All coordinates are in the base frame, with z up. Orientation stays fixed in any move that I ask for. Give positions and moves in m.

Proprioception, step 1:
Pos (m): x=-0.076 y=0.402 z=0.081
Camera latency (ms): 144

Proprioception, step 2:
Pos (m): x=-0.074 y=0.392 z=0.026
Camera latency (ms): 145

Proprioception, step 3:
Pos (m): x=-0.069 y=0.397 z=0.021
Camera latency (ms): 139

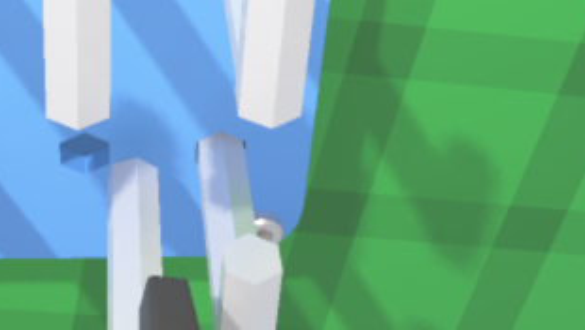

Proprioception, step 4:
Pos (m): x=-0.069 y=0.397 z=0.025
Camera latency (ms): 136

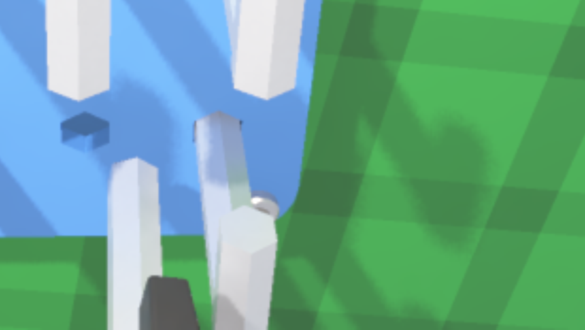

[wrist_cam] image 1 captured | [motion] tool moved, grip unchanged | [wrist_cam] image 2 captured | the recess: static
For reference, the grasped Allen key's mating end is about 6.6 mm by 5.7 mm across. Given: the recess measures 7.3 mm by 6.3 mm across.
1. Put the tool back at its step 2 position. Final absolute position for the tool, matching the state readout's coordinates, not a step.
x=-0.074 y=0.392 z=0.026
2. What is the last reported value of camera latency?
136 ms
